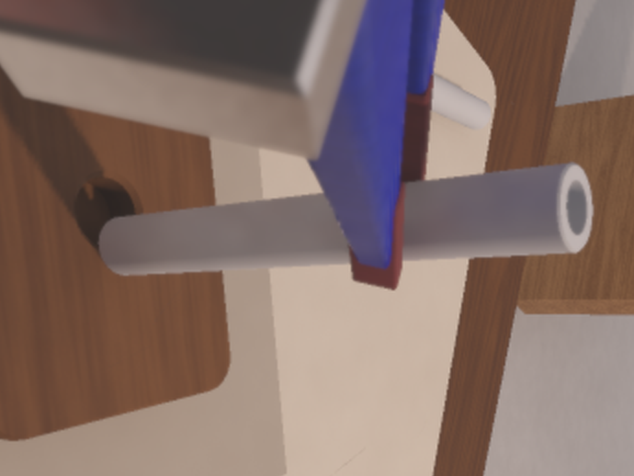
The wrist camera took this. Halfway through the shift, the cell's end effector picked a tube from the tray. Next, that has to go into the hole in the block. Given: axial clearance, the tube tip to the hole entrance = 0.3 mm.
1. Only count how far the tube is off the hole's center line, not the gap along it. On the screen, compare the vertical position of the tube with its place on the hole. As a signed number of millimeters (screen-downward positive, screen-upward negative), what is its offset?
+8.5 mm
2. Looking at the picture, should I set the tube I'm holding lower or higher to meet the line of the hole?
higher
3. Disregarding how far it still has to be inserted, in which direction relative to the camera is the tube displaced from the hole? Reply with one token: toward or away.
away
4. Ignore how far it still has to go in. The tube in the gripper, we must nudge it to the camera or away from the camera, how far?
To the camera, 2.3 mm.
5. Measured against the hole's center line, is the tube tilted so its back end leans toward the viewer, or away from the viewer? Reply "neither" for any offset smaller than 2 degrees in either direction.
neither
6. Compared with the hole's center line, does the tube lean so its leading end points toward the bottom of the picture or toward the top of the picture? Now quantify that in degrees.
1 degree down
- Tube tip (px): (124, 246)
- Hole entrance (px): (110, 212)
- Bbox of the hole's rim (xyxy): [78, 176, 139, 247]
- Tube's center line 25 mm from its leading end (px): (191, 240)
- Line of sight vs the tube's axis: 36 degrees
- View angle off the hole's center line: 37 degrees
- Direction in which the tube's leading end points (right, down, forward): [-0.82, -0.04, 0.58]
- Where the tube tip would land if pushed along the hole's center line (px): (123, 246)
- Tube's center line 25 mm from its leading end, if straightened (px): (192, 241)
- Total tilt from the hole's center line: 1 degree
